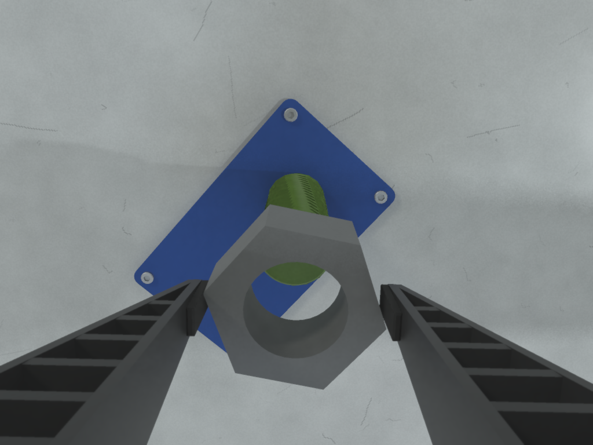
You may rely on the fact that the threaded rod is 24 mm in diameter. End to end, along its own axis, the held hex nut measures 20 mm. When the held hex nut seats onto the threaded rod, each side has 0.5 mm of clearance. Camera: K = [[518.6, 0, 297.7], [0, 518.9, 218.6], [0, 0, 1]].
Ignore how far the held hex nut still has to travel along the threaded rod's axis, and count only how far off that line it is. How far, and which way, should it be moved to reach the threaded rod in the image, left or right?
0.6 mm left
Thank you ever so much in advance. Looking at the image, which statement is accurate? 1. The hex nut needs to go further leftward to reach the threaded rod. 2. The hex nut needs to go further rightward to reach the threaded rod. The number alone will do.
1
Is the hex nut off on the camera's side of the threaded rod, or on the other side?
the other side
